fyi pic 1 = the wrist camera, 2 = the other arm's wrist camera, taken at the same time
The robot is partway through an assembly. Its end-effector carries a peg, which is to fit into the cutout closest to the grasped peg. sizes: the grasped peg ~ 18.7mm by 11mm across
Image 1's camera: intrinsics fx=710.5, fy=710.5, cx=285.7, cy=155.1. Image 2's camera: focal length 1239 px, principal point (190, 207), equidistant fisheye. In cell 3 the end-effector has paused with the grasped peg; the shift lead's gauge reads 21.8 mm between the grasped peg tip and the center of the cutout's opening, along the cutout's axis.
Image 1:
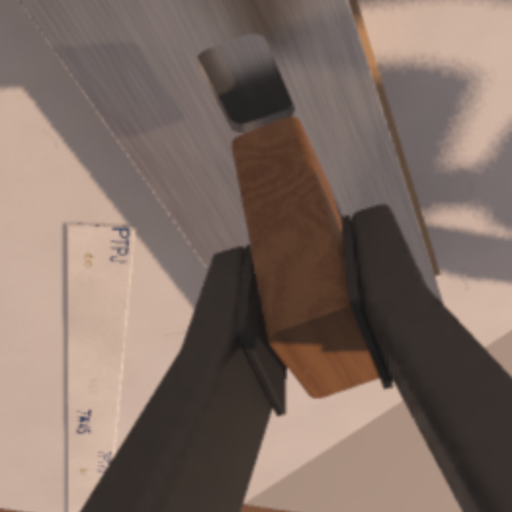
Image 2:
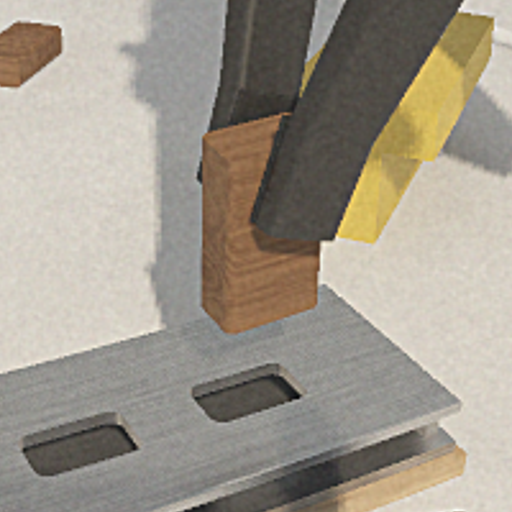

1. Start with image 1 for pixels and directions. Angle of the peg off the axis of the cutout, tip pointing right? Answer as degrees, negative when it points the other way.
-4
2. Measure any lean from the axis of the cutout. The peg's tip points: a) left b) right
a
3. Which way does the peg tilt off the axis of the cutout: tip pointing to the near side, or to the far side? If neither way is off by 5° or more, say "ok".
ok
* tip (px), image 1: (282, 166)
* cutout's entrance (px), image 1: (247, 86)
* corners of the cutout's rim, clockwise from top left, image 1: (191, 54), (261, 29), (298, 115), (235, 136)
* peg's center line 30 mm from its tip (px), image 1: (325, 331)
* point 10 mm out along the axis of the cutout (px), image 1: (252, 122)
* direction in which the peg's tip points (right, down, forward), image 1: [-0.18, -0.68, 0.71]
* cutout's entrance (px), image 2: (248, 391)
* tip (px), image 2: (259, 304)
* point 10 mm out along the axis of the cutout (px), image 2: (249, 348)
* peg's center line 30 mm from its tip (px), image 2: (264, 155)
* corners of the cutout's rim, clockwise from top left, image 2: (184, 388), (278, 360), (312, 394), (216, 425)
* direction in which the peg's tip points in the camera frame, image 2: [0.00, 0.85, 0.52]
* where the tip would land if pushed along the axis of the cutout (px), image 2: (255, 403)
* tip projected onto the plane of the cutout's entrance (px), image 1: (268, 82)
